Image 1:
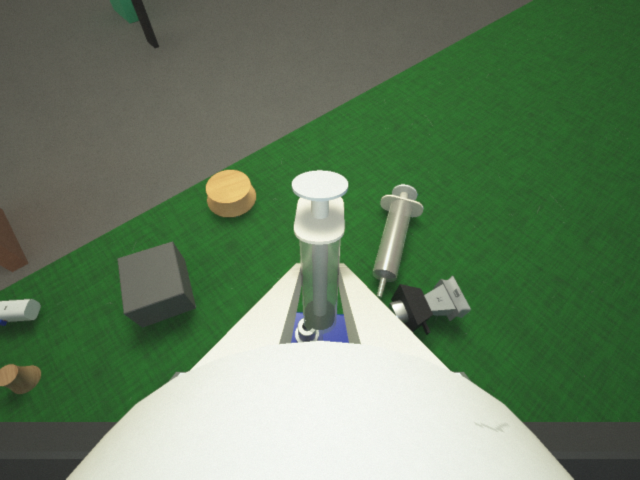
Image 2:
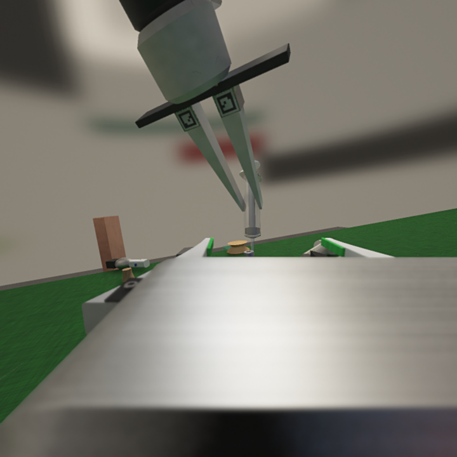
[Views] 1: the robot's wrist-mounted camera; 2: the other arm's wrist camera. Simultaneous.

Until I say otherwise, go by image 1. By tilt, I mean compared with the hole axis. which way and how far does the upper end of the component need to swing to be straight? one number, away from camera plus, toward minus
-19°
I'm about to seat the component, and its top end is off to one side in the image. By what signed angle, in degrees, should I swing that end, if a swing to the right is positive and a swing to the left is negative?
3°
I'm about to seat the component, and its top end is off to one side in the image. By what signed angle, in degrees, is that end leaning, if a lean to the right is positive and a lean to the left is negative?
-3°
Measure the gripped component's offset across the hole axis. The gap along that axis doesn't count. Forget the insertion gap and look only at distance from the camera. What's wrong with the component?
Too close to the camera.
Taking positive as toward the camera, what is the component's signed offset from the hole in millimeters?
+8 mm
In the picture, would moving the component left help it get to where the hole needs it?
Yes
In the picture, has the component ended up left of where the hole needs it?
No
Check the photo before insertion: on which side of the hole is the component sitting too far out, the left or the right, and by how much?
The right, 9 mm
